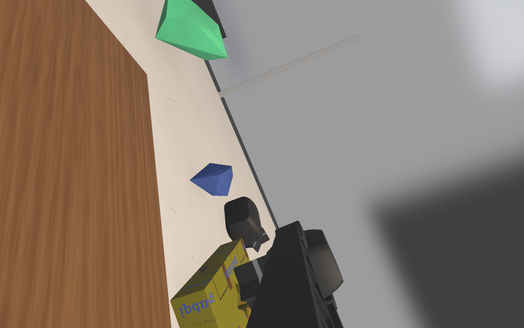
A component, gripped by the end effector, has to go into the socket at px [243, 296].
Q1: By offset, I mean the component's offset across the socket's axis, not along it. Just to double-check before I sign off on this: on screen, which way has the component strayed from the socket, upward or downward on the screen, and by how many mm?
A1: Upward, 3.5 mm

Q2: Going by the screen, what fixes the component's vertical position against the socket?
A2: Bring it lower

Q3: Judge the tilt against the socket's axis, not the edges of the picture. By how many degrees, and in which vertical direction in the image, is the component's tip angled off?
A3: 3° down

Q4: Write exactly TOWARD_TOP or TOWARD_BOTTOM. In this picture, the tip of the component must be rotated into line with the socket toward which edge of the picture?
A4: TOWARD_TOP

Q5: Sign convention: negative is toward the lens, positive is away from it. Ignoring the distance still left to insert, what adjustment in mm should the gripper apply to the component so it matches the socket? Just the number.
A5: 30.0

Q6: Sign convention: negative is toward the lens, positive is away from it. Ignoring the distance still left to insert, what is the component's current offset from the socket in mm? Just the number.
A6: -30.0

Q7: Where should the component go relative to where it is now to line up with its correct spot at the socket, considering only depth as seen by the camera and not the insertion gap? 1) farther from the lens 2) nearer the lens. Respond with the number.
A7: 1
